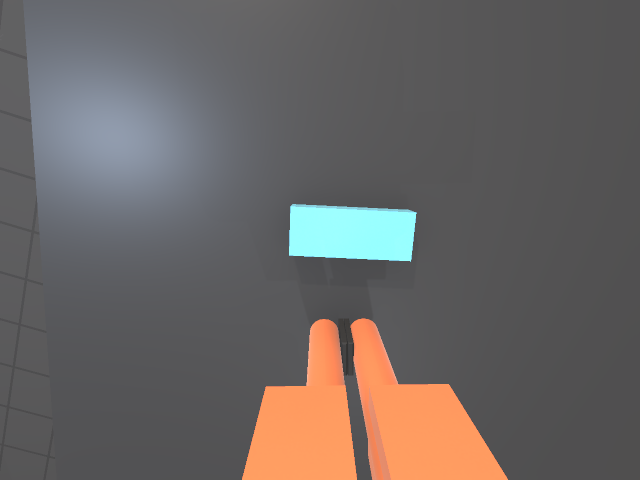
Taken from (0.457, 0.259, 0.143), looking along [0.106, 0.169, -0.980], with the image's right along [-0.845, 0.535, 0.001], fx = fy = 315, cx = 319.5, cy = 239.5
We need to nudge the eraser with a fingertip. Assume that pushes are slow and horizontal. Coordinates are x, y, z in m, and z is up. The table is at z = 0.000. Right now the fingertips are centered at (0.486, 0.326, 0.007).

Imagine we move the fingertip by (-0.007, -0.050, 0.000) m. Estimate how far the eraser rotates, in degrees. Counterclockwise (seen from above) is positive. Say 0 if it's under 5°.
-30

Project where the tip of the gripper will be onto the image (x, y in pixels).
(298, 234)

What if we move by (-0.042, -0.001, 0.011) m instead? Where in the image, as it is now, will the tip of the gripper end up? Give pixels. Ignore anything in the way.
(430, 293)

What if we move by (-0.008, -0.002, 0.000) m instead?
(355, 320)

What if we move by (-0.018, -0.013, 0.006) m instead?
(365, 295)

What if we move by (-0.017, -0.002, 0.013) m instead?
(377, 323)
